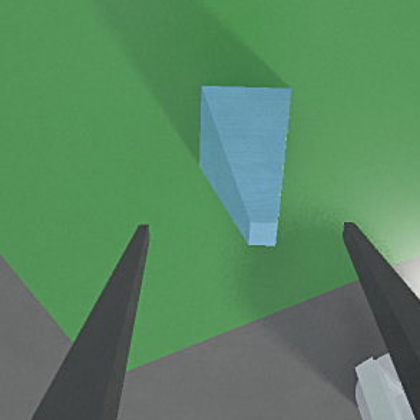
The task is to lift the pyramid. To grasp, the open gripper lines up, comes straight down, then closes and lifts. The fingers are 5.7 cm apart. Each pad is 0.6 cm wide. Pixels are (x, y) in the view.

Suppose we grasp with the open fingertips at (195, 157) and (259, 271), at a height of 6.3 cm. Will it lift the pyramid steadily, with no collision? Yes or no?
No
